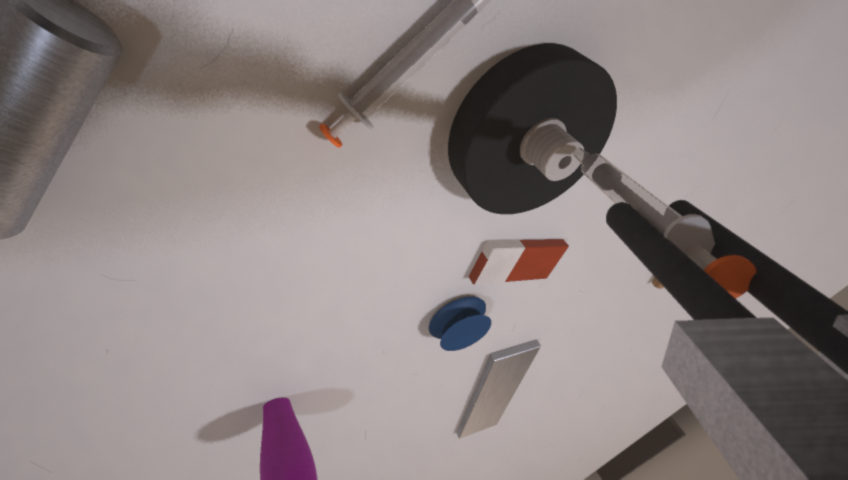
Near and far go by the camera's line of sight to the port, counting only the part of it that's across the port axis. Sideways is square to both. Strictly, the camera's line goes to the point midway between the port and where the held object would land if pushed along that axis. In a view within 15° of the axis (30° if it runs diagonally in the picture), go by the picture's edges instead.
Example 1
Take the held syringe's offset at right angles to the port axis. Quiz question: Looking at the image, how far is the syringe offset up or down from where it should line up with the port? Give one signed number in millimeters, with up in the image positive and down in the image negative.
+7.0 mm
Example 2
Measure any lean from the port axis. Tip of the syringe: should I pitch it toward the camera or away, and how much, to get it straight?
Toward, 28°
